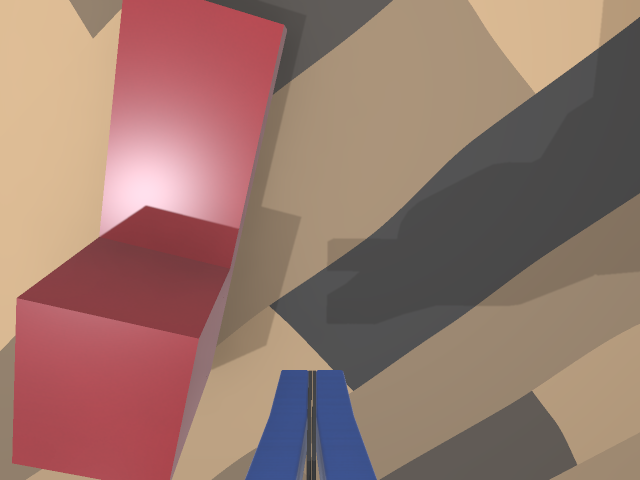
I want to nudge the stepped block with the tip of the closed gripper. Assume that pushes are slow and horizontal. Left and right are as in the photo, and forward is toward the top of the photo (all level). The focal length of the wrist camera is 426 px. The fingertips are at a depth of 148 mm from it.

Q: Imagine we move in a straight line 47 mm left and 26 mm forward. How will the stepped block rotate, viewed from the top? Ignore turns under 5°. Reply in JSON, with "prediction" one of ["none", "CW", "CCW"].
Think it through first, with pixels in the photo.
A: The push goes from (312, 386) to (168, 324).
In the photo, it goes mostly left.
The center of mass is at (152, 290). Projected to the push's height, it's at (137, 311).
The push's line passes through the center of mass.
Pushing left, through the center of mass, slides it with almost no turn.
Answer: {"prediction": "none"}

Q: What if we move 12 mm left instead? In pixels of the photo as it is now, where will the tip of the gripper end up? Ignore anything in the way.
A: (276, 387)

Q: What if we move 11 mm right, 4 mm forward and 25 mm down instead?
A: (339, 334)

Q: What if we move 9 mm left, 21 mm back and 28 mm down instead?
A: (292, 382)
